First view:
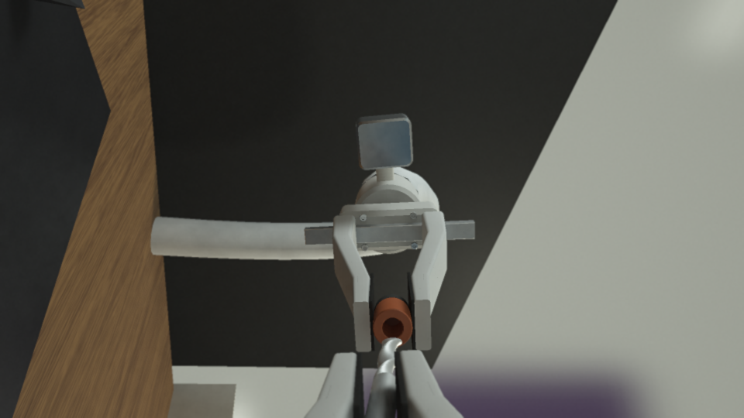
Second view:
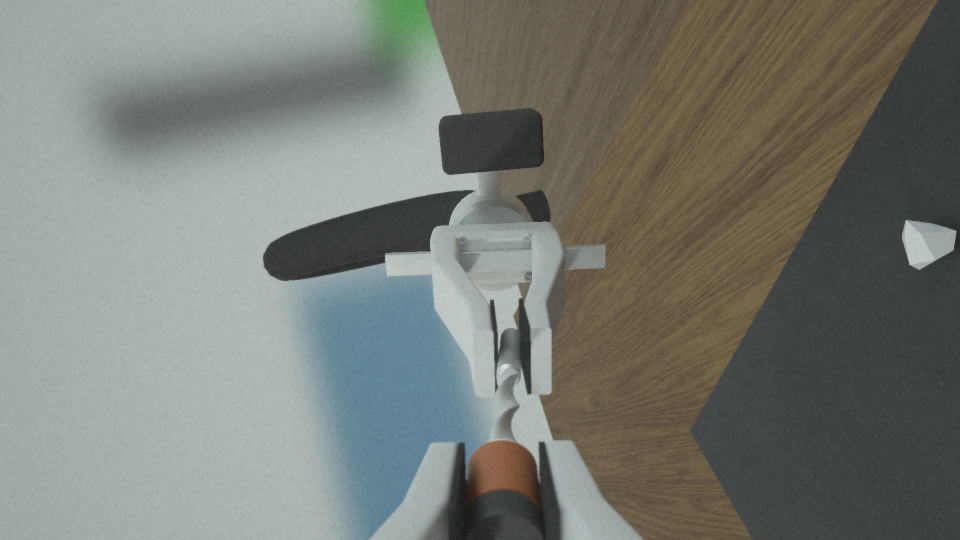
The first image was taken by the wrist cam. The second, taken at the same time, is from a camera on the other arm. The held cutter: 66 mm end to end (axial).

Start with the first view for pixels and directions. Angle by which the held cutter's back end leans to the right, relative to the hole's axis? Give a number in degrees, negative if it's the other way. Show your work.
Leading end at (391, 342)
50 mm back along its center line: (381, 406)
If it were straight, that would be at (393, 408)
The difference has a component of 11.8 px to the left
At about 3.82 px/mm, that's 11.8 / 3.82 = 3.1 mm
Its back end leans asin(3.1 / 50) = 4° that way, so its leading end points to the right
=> -4

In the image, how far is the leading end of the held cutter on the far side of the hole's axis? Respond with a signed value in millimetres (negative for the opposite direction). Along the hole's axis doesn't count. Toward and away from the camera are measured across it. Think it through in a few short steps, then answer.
The first view: leading end at (391, 342), hole at (392, 328)
The second view: leading end at (503, 444), hole at (502, 469)
Let g be the gap along the axis, d the offset away from the first view's camera, and s the offset to the right in the first view
s ≈ -0.4 mm
In the first view it looks 5.0 mm out along the axis: 0.31 g + 0.95 d = 5.0
In the second view it looks 5.7 mm out along the axis: 0.57 g - 0.82 d - 0.01 s = 5.7
Solving: g = 12.0 mm, d = 1.4 mm
=> 1.4
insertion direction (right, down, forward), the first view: [0.05, -0.06, 1.00]
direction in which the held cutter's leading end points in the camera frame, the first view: [0.11, -0.05, 0.99]
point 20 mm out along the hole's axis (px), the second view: (501, 423)
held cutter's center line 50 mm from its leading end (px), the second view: (510, 356)
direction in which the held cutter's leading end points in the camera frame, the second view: [-0.10, 0.29, -0.95]
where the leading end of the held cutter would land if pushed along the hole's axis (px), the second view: (504, 474)
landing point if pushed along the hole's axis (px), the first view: (391, 331)

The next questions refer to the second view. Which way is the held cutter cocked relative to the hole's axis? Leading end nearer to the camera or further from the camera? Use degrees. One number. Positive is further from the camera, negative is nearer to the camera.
1

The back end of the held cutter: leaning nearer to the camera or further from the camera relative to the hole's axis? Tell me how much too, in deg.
nearer, 1°

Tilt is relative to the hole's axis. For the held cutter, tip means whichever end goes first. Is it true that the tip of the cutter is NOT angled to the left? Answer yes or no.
no
